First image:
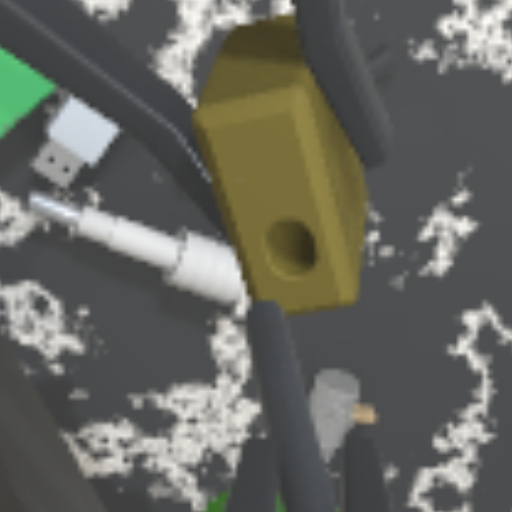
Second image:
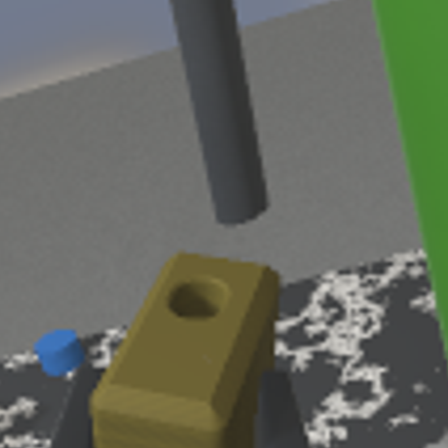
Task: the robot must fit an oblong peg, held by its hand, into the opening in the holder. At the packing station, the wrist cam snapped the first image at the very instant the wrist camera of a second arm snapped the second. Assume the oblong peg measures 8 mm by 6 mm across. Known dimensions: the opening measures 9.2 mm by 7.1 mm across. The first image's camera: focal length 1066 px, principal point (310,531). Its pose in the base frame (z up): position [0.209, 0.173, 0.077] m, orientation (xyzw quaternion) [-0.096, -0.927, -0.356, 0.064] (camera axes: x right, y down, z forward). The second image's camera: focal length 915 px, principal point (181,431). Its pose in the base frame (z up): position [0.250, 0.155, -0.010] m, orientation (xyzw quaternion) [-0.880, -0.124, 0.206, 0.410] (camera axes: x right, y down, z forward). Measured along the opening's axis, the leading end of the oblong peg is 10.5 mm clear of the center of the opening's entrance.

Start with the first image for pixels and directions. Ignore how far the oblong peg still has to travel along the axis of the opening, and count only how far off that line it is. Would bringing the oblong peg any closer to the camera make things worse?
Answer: No

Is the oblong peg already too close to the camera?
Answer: No

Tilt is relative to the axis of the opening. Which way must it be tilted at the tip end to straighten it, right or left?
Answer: right

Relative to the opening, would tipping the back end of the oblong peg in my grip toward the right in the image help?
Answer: No

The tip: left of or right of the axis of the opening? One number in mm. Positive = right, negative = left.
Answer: -1.6

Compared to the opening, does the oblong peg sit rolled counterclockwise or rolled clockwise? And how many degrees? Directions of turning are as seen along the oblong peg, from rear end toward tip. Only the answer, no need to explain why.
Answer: clockwise, 15°

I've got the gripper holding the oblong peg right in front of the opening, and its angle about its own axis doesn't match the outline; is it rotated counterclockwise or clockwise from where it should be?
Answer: It's rotated 15° clockwise from where it should be.

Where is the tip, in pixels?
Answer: (264,323)

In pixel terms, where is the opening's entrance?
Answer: (290,250)

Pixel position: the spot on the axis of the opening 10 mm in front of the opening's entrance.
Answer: (283,284)

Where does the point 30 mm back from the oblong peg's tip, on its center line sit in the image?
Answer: (295,452)

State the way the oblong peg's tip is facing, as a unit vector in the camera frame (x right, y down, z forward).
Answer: [-0.16, -0.68, 0.71]

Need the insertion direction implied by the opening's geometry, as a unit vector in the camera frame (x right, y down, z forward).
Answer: [0.09, -0.68, 0.72]

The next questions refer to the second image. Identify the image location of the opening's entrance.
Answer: (198,297)

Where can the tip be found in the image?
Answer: (242,211)

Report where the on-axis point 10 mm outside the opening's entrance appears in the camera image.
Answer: (198,231)

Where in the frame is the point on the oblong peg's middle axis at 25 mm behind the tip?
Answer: (202,6)

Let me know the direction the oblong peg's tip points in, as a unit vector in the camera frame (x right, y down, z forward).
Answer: [0.22, 0.80, 0.56]

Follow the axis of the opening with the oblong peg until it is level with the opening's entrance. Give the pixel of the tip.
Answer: (239,280)

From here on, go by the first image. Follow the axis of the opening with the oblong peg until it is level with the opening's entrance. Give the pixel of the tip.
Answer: (272,286)

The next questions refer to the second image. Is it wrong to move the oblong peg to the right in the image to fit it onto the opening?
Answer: Yes

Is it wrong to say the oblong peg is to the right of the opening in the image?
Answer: No
